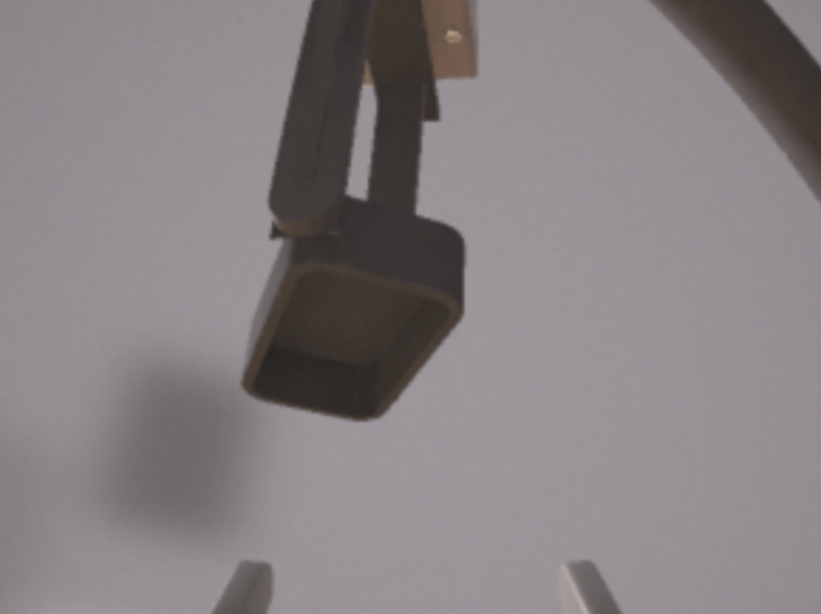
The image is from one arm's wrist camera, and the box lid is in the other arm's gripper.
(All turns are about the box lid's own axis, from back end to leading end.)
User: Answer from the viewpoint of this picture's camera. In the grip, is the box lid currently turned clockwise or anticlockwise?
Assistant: clockwise
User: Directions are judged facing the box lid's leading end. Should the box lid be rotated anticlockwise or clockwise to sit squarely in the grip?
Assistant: anticlockwise
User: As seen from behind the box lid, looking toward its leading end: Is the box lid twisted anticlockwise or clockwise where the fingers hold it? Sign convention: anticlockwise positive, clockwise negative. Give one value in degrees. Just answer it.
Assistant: 29
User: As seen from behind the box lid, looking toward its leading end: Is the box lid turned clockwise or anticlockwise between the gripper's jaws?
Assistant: anticlockwise
